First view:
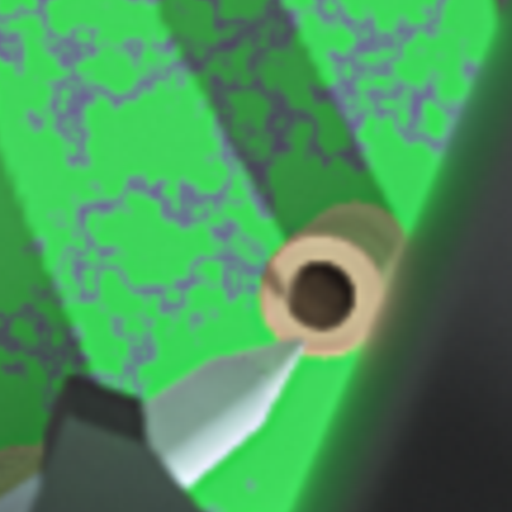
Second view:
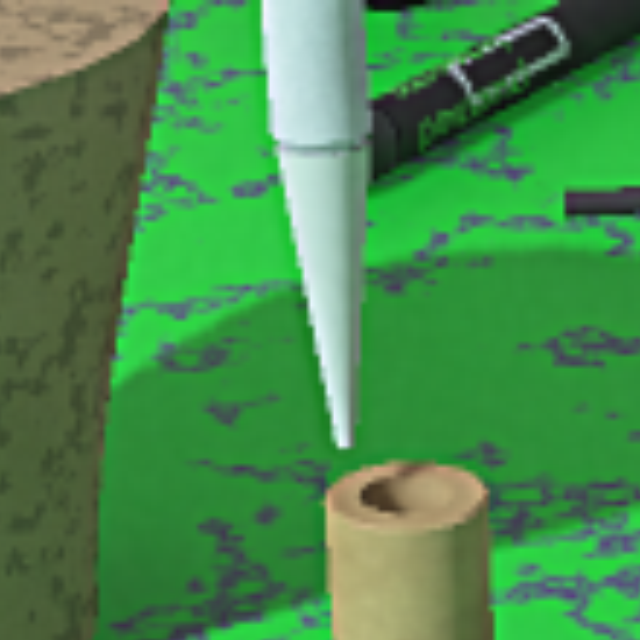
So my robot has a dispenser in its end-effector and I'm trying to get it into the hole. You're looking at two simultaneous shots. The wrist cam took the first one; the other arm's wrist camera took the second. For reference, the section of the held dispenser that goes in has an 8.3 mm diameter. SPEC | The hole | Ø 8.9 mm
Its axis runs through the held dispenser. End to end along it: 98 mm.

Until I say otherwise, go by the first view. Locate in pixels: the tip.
(298, 343)

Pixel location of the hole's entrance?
(320, 295)

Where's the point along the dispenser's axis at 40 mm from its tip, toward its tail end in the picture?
(192, 423)

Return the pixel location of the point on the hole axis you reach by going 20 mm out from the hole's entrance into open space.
(290, 326)

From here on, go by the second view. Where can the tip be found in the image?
(346, 445)

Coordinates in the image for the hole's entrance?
(406, 493)

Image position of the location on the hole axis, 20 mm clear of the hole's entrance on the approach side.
(395, 279)

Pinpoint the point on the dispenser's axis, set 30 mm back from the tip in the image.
(319, 103)

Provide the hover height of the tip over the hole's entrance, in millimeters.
4.4 mm

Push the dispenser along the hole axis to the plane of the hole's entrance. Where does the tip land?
(349, 490)

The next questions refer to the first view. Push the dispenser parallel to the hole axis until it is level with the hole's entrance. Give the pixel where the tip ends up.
(304, 336)

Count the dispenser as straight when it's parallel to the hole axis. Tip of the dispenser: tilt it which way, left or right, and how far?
5° to the left

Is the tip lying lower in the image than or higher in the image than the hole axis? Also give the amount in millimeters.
lower, 5.2 mm

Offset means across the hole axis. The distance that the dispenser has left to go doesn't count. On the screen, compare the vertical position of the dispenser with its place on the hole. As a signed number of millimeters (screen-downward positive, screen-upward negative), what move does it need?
-5.2 mm

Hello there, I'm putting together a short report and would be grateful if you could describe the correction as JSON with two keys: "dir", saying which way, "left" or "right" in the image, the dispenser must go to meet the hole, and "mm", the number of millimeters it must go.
{"dir": "right", "mm": 1.8}
